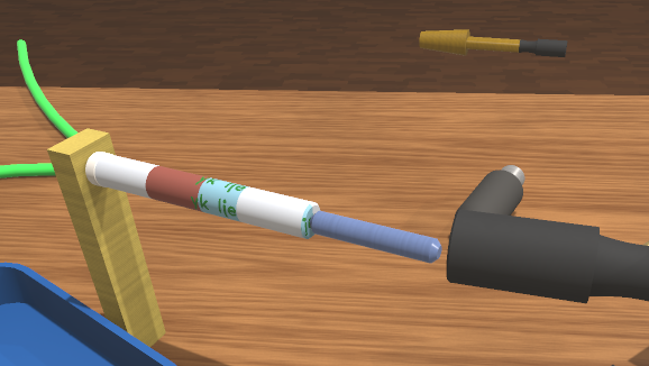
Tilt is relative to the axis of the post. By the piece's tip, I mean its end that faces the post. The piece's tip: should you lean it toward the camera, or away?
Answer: away
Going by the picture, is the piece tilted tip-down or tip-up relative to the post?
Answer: tip-down
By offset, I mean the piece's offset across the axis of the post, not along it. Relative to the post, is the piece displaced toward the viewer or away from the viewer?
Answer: Toward the viewer
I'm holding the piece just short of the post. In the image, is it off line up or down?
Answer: up
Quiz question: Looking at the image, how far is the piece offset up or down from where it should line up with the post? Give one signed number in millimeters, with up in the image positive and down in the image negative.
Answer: +1.6 mm
